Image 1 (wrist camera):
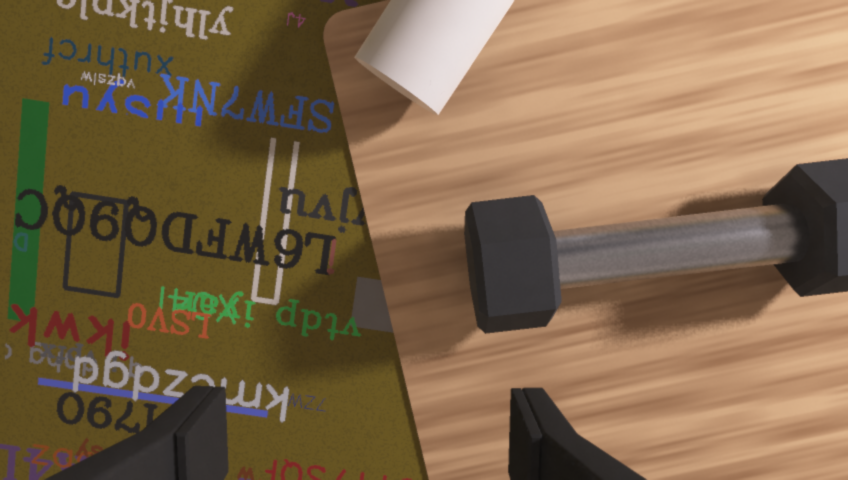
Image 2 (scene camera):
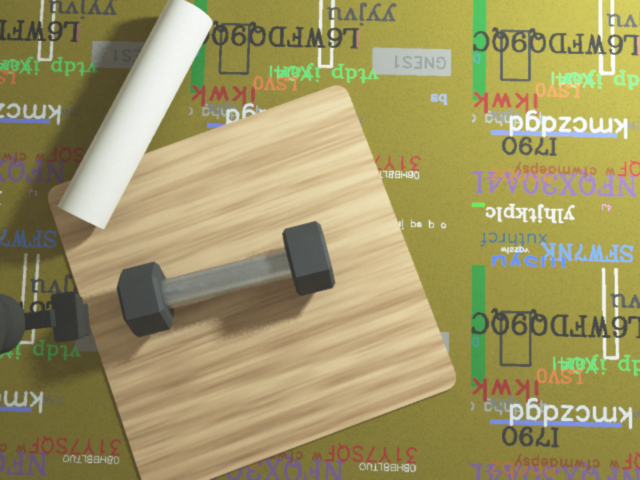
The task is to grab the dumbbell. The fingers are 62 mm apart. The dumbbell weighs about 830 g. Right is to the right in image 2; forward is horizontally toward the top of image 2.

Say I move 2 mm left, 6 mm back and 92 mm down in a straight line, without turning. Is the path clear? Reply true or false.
true
